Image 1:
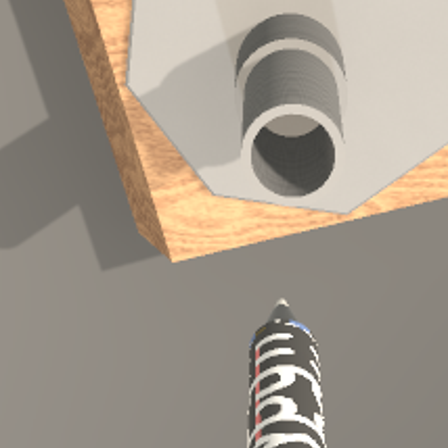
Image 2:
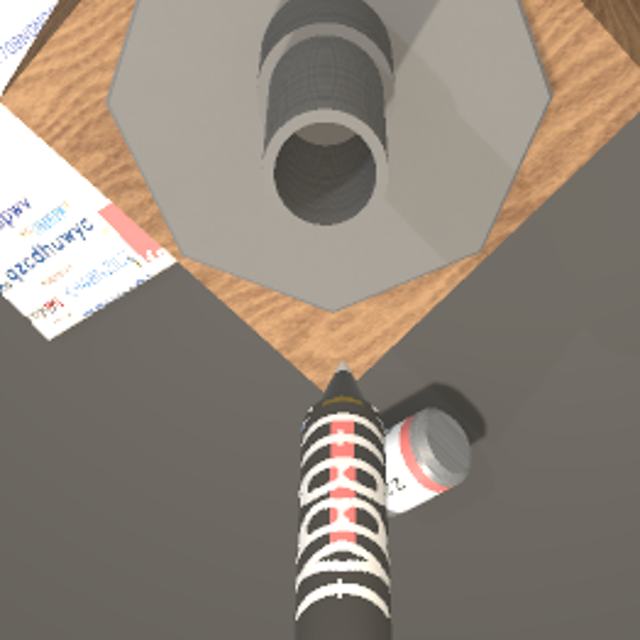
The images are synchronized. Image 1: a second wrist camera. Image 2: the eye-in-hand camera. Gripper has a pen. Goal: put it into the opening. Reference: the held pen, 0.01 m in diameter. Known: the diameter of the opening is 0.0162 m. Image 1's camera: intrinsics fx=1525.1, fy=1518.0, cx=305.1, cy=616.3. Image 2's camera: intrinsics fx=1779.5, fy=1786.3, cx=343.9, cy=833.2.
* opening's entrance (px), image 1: [293, 156]
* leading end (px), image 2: [343, 365]
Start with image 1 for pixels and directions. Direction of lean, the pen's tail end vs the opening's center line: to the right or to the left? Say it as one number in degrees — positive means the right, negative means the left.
1
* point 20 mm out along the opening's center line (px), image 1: [294, 193]
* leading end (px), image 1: [281, 301]
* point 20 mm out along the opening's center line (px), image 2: [324, 223]
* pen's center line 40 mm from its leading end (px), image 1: [285, 423]
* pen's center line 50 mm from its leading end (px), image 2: [343, 580]
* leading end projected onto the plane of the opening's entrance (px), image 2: [341, 169]
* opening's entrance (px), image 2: [325, 174]
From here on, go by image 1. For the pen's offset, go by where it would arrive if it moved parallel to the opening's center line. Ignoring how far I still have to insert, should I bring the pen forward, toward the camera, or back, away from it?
I should bring it back.
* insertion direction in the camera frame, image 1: [-0.02, -0.58, 0.81]
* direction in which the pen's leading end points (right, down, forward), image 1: [-0.03, -0.58, 0.82]
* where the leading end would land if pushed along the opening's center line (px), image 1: [279, 153]
